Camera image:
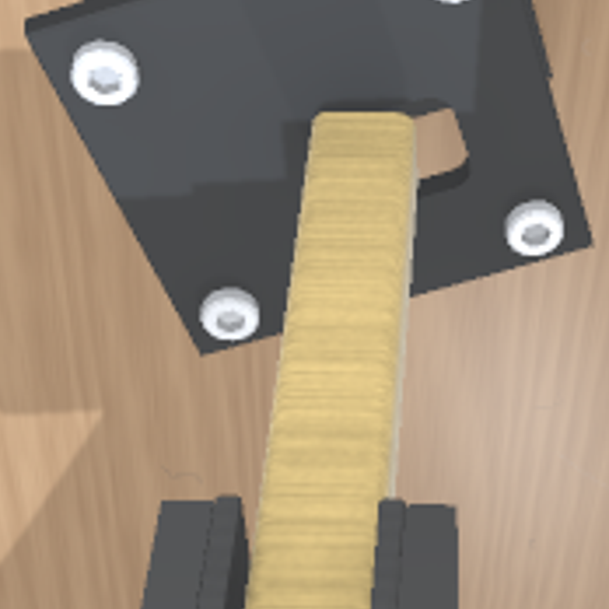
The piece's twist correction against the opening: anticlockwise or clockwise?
The twist correction is anticlockwise.
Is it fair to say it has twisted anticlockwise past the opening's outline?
No
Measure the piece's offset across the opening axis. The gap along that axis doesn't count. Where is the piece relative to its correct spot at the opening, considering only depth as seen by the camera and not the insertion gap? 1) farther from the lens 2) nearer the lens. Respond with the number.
2
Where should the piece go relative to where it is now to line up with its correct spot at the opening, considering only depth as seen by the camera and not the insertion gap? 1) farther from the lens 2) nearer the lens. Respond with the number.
1
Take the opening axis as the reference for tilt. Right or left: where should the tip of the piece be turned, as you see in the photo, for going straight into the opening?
left
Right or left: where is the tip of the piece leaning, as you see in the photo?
right
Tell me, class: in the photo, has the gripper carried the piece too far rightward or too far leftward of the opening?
It has carried it too far leftward.
